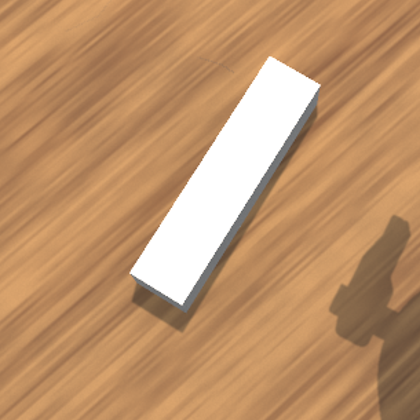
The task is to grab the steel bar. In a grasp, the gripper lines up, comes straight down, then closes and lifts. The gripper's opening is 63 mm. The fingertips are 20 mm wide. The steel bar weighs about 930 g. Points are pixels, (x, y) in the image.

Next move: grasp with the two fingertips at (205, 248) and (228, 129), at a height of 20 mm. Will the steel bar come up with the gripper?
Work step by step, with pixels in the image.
Way in: a finger hits the steel bar at (226, 122).
Answer: No.
